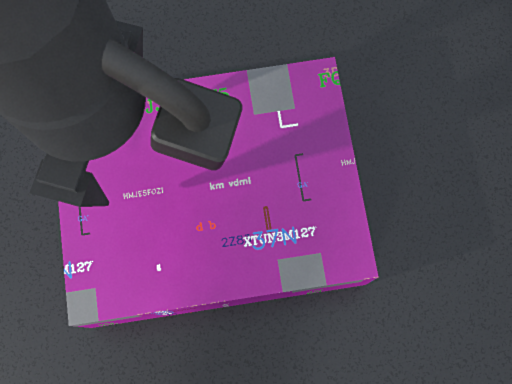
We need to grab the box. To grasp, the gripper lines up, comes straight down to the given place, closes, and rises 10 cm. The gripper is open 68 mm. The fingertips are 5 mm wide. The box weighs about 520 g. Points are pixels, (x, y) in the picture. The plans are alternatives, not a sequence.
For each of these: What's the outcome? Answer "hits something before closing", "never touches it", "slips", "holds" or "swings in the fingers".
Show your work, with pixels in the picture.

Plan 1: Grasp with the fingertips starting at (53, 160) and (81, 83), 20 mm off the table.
Way in: clear.
The fingers overlap it by 38 mm from their tips.
They meet a corner or a slope.
That's too steep for friction to hold.
Answer: slips

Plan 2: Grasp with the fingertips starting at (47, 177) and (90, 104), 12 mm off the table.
Way in: clear.
The fingers overlap it by 46 mm from their tips.
They meet a corner or a slope.
That's too steep for friction to hold.
Answer: slips
